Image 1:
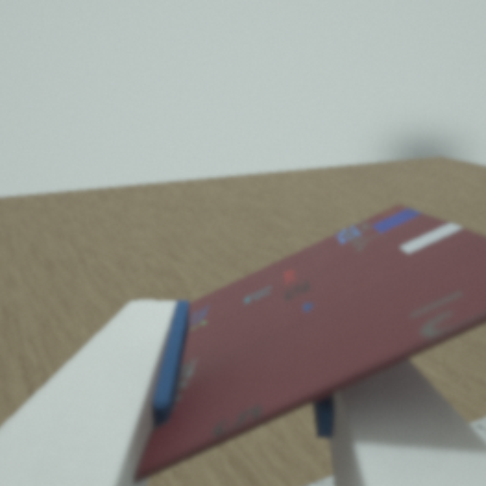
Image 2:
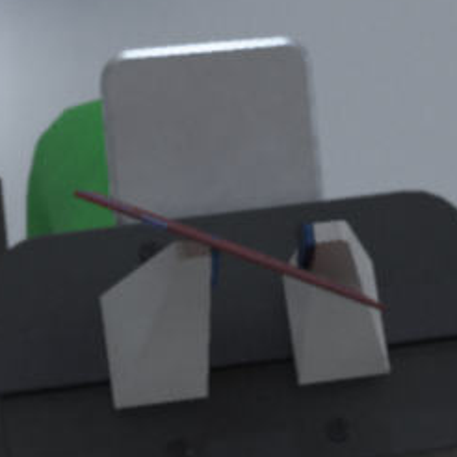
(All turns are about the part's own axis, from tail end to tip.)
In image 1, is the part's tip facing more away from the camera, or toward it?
away
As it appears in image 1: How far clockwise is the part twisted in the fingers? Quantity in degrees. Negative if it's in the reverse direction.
-28
